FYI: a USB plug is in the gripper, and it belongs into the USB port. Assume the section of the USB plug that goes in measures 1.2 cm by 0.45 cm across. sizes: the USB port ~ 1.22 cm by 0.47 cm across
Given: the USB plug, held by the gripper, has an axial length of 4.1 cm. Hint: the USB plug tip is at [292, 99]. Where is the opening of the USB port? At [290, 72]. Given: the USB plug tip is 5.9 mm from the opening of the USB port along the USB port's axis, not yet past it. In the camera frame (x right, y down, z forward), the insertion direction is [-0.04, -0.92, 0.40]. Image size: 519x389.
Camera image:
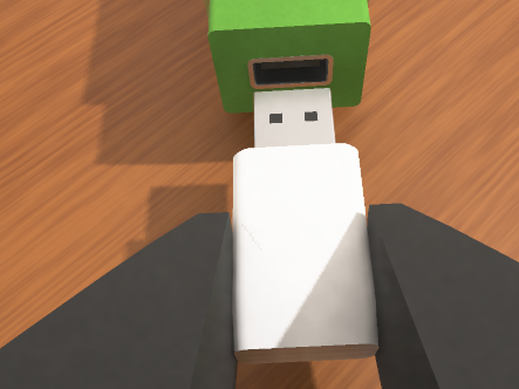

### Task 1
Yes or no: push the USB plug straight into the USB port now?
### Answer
Yes. It's lined up and straight, so guide it straight in.

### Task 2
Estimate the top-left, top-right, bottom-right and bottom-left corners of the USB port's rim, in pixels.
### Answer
[252, 62], [328, 58], [327, 81], [255, 85]

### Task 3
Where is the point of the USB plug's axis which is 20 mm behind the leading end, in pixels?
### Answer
[298, 206]

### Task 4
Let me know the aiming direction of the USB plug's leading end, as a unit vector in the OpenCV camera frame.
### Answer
[-0.04, -0.92, 0.40]

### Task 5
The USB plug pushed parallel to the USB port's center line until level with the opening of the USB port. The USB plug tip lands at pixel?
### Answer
[290, 72]
